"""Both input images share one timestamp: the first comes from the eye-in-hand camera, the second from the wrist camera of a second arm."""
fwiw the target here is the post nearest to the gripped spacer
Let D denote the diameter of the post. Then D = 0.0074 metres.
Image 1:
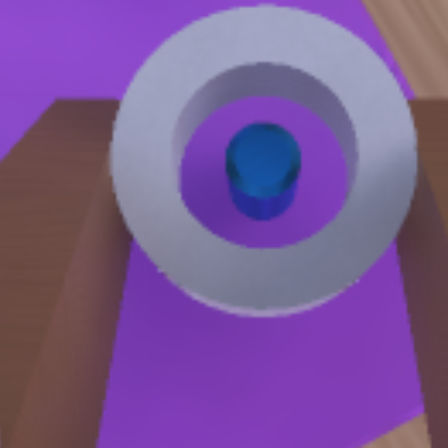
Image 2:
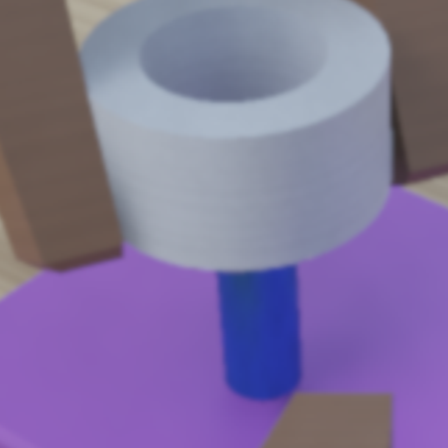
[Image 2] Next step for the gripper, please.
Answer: It's lined up and straight, so slide it straight on.

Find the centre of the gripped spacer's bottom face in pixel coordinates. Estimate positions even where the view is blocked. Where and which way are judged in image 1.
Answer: [263, 178]

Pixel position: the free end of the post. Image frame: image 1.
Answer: [263, 158]

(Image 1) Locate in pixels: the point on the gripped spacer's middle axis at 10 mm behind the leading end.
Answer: [264, 161]

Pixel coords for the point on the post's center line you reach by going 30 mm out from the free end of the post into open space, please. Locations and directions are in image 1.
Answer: [263, 89]

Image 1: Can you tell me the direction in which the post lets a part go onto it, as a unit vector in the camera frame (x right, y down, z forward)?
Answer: [0.00, 0.27, 0.96]

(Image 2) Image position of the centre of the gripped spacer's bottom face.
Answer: [243, 183]

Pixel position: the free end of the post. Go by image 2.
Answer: [253, 209]

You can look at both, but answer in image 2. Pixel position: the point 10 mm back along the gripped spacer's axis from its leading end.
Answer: [236, 86]

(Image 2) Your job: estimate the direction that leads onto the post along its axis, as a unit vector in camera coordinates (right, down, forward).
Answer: [-0.01, 0.79, 0.61]

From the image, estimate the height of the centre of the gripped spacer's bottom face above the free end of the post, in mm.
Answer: 1 mm

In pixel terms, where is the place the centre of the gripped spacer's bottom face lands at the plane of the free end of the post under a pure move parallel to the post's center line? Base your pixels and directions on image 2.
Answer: [244, 196]

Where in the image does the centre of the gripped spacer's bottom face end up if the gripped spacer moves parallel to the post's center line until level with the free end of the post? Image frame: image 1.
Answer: [263, 180]
